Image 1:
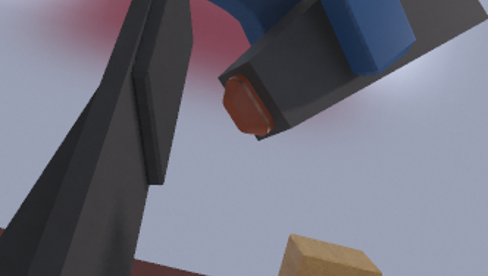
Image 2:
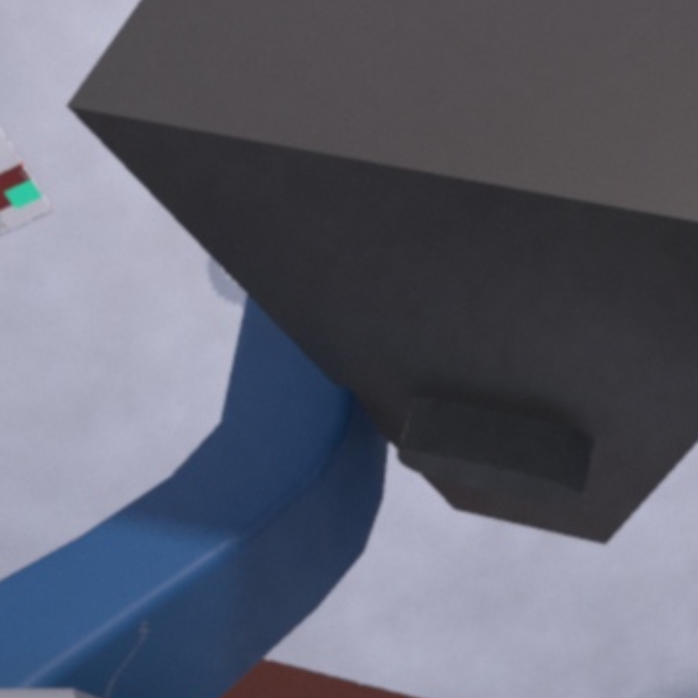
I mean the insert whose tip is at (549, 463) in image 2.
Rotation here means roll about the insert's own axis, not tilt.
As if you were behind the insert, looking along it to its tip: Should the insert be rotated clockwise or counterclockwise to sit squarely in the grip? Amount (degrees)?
counterclockwise, 13 degrees
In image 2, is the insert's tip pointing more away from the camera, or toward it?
away
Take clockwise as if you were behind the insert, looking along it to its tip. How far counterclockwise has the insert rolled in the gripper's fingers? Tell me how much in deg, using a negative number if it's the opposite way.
-13
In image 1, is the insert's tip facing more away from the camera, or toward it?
toward
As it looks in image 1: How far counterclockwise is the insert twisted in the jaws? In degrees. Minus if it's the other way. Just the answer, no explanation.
13
